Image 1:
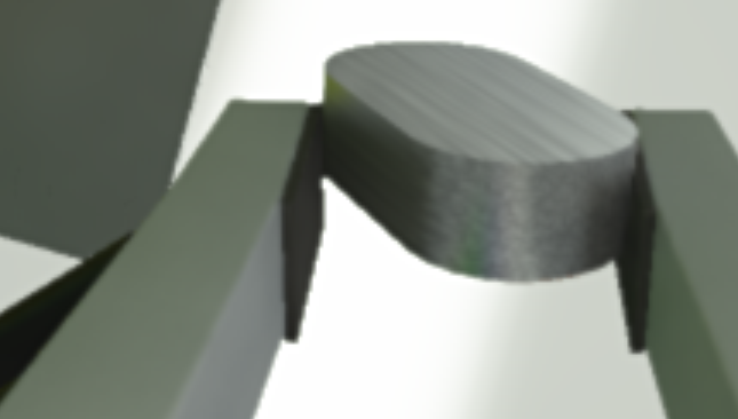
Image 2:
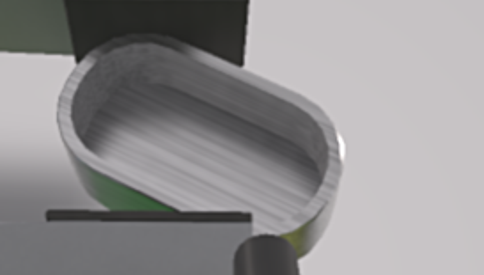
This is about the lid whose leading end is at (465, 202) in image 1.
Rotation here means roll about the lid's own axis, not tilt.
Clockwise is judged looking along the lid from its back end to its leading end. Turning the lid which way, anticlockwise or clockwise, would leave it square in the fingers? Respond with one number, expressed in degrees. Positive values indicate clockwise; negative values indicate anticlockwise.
+28

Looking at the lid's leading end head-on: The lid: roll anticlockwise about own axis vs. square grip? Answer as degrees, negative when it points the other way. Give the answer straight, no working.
-28
